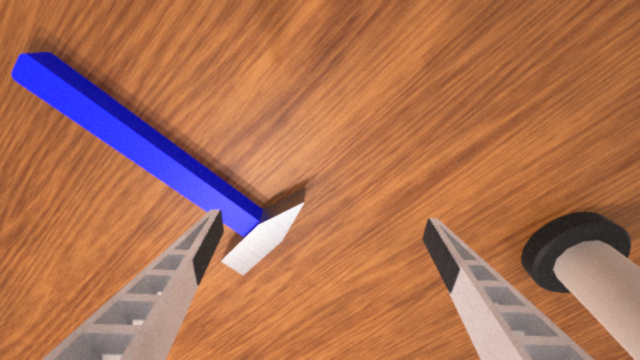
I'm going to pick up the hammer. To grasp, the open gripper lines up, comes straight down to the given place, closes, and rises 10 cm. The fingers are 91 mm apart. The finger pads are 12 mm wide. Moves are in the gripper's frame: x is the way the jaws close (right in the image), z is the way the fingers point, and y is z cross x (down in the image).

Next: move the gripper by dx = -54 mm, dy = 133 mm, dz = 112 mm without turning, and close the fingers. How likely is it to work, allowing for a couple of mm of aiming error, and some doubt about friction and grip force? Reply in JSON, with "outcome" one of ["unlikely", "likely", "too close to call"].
{"outcome": "unlikely"}

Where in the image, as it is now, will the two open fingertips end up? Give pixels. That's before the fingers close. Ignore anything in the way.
(214, 263) and (306, 266)

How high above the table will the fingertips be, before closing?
11 mm

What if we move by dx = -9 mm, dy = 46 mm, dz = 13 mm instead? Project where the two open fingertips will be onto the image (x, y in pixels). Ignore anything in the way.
(222, 274) and (383, 280)

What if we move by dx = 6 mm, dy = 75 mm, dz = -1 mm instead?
(245, 332) and (406, 336)

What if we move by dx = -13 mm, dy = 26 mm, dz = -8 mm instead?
(194, 275) and (389, 281)

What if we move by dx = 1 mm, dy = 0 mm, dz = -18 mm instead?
(213, 247) and (443, 255)
